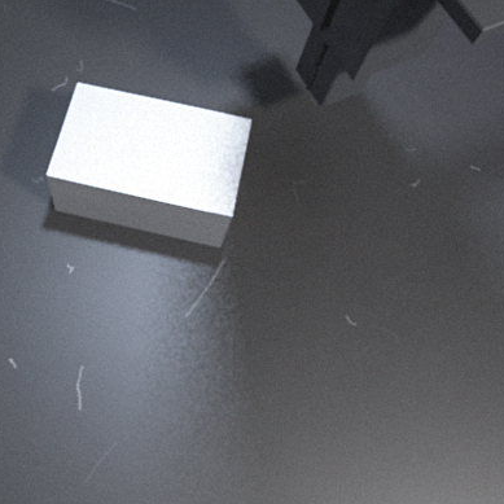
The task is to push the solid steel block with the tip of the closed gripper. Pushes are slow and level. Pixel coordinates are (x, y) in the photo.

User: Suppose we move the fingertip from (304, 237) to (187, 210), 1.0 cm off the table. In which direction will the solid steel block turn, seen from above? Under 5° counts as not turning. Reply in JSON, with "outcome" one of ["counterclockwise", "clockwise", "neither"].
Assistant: {"outcome": "clockwise"}
